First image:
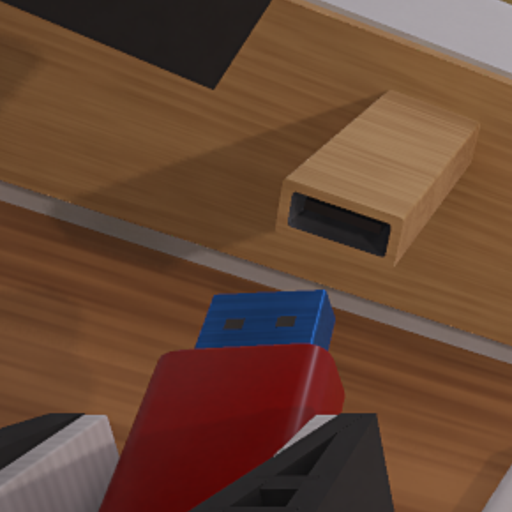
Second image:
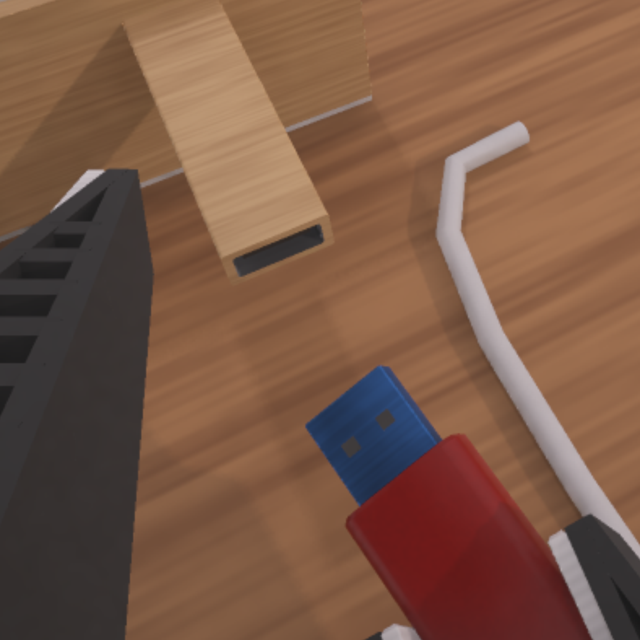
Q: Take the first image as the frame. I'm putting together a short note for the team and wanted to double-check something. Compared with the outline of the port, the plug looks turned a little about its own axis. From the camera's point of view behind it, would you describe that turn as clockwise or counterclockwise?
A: Counterclockwise
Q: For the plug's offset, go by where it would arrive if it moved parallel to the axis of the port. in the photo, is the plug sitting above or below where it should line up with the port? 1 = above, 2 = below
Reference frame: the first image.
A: 2
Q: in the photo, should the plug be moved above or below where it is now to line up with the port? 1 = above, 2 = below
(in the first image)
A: 1
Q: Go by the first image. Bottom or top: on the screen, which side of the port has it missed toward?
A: bottom
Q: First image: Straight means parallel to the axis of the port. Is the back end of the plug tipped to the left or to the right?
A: right
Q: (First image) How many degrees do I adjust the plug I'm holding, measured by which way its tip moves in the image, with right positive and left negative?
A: 6°
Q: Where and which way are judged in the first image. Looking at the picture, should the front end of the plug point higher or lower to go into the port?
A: lower
